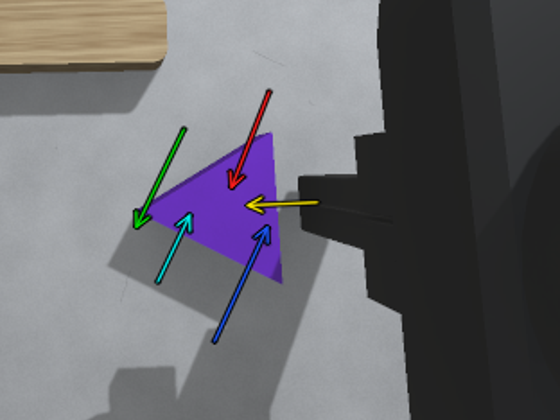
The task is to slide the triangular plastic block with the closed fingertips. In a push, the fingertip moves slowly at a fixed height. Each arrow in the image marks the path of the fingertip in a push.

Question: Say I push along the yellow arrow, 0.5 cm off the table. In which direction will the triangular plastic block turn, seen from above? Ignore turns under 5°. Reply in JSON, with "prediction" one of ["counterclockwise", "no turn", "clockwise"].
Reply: {"prediction": "no turn"}
